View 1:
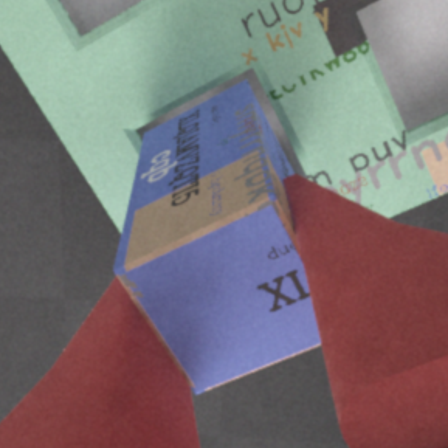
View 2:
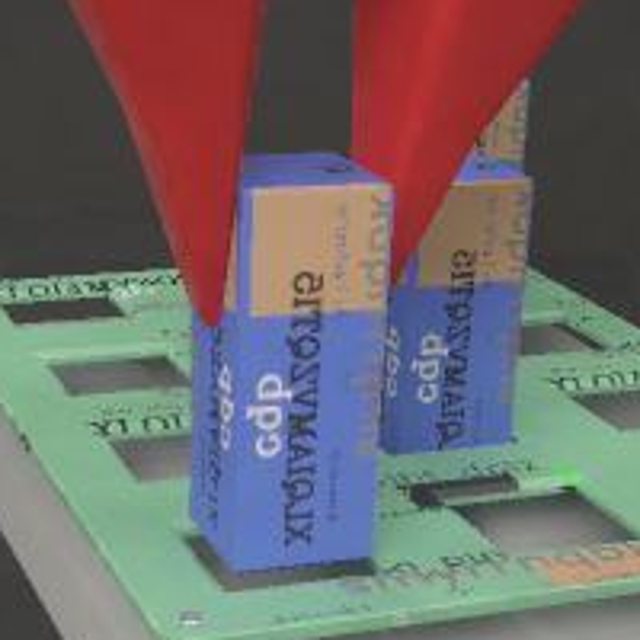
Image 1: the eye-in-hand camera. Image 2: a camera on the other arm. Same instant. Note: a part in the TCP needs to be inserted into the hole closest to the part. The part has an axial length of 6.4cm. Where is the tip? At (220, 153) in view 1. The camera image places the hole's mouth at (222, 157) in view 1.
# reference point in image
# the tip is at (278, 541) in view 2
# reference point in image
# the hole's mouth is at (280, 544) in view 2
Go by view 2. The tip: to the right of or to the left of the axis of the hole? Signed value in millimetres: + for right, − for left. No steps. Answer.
-0.4
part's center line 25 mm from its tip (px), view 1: (223, 198)
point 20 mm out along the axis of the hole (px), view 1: (224, 191)
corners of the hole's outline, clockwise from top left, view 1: (134, 131), (253, 68), (309, 181), (195, 235)
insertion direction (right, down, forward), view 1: [0.08, -0.46, 0.89]
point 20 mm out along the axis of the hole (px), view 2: (283, 436)
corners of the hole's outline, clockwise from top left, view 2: (176, 523), (327, 506), (389, 567), (228, 587)
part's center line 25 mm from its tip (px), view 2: (282, 404)
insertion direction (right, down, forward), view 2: [-0.03, 0.86, 0.51]
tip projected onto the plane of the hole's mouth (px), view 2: (278, 542)
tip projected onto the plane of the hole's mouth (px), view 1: (220, 153)

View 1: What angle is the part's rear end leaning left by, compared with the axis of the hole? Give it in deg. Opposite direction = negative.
-1

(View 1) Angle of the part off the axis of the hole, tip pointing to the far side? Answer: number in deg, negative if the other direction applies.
0
